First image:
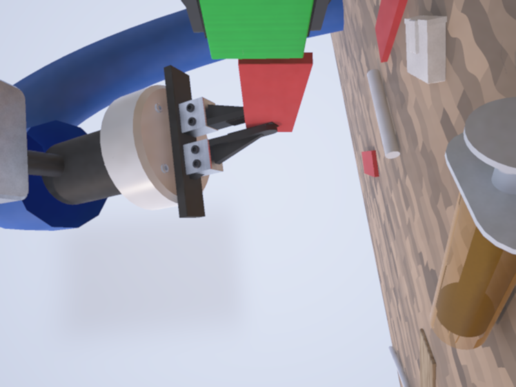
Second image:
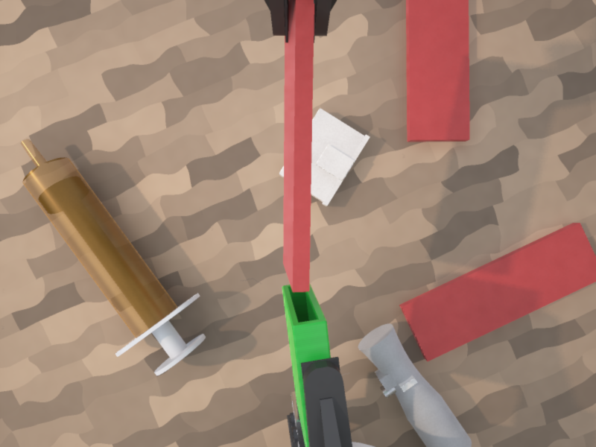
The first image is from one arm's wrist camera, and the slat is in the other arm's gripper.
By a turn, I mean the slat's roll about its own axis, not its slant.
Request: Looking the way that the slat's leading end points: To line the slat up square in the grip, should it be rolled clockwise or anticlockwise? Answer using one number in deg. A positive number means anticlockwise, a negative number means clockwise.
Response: -7.4
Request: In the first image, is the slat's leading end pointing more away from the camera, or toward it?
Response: toward
